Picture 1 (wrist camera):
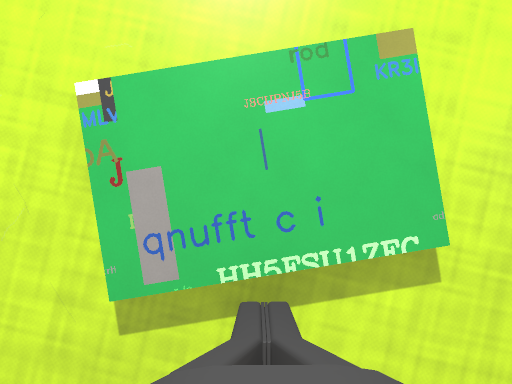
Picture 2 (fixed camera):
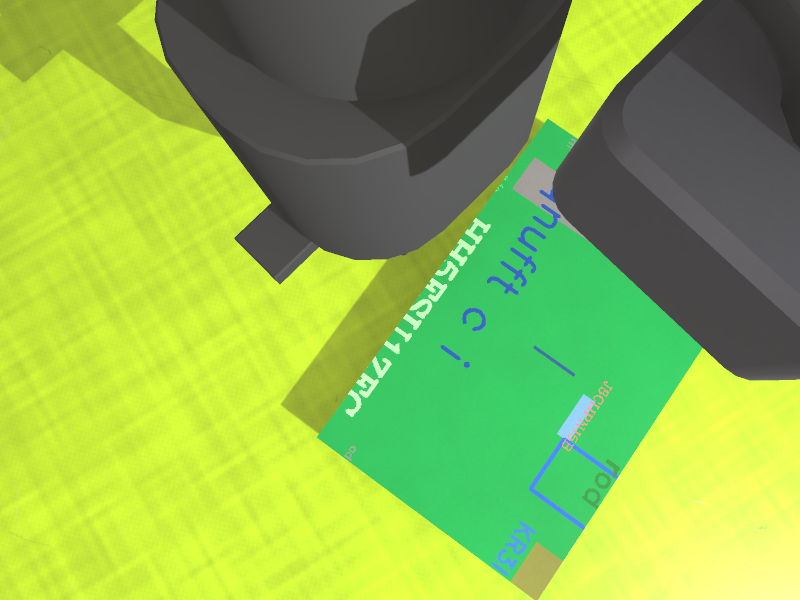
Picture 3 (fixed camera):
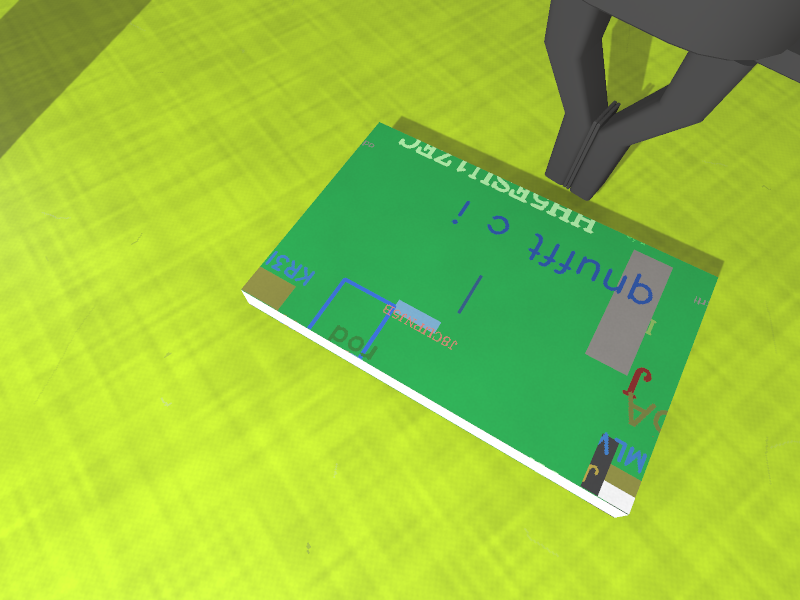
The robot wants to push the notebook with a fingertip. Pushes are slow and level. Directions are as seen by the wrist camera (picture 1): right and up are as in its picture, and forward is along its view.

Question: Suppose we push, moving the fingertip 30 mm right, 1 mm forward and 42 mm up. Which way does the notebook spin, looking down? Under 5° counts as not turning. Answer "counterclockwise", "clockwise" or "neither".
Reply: counterclockwise

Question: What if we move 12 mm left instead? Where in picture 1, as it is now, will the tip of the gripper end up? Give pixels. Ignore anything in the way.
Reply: [236, 319]

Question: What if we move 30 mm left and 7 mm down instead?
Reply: [194, 334]

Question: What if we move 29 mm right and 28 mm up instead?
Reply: [331, 254]
